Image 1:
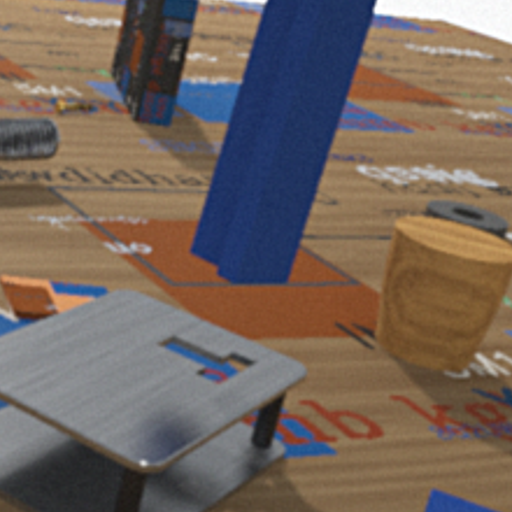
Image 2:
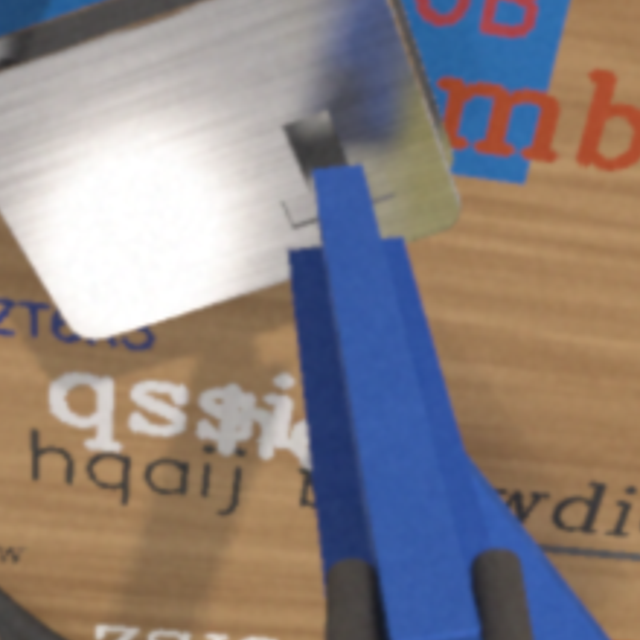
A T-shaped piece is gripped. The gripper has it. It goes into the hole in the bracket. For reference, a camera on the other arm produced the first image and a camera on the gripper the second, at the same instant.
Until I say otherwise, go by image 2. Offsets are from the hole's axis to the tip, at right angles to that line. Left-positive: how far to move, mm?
3.2 mm
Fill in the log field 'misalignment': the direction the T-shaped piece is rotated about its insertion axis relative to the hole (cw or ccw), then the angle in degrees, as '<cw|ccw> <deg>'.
cw 15
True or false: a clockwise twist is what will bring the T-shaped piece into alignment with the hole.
False
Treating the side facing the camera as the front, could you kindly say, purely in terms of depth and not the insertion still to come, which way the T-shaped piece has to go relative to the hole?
Toward the back
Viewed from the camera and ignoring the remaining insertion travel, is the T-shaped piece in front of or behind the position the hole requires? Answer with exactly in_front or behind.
in_front
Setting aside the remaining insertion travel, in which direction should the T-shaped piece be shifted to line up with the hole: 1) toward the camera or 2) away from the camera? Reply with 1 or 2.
2
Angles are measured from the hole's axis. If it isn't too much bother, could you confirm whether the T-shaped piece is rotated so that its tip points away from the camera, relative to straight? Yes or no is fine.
Yes
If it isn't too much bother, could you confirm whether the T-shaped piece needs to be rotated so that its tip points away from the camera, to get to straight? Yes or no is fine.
No
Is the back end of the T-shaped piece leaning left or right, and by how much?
Right, 6°
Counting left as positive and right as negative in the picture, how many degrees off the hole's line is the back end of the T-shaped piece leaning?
-6°
